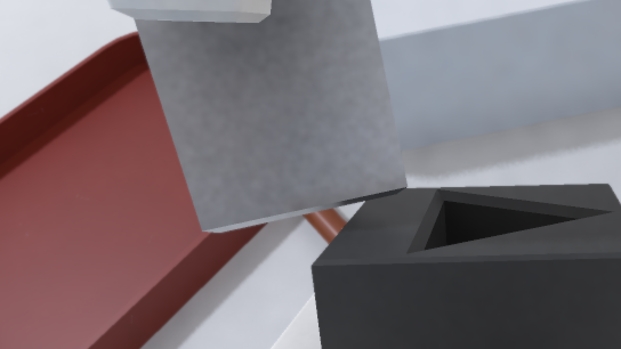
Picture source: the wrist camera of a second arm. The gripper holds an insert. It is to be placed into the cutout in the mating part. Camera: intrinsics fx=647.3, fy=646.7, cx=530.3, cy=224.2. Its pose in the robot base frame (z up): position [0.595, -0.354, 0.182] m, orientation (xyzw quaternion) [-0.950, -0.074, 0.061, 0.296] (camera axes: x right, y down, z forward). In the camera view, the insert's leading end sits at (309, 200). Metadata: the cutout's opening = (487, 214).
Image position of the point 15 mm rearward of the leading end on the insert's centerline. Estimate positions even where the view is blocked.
(272, 57)

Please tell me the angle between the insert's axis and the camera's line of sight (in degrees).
76 degrees

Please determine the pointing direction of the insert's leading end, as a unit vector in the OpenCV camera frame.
[0.13, 0.93, 0.34]

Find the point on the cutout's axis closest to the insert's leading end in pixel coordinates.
(487, 198)

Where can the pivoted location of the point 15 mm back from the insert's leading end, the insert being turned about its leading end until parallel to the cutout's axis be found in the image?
(290, 55)

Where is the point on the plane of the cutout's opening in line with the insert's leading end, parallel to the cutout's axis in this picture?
(311, 216)

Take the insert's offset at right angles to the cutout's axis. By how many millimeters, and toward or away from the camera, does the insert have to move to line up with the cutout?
4.6 mm toward the camera.

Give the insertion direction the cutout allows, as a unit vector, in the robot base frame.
[0.07, -0.61, -0.79]

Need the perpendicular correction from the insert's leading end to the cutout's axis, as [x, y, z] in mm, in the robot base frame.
[18.8, 3.2, -0.8]

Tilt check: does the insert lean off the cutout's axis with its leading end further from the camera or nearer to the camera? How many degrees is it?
Further, 1 degree

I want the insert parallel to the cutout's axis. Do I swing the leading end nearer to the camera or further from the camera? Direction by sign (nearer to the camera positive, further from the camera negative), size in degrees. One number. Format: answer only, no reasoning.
1

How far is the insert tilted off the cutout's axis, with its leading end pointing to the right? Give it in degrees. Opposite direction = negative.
7

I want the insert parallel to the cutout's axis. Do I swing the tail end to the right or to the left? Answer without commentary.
Right

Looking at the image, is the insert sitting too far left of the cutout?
Yes

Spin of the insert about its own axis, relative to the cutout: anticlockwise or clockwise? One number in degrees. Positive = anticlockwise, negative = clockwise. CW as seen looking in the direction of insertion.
-11

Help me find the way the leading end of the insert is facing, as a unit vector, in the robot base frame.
[0.17, -0.55, -0.82]
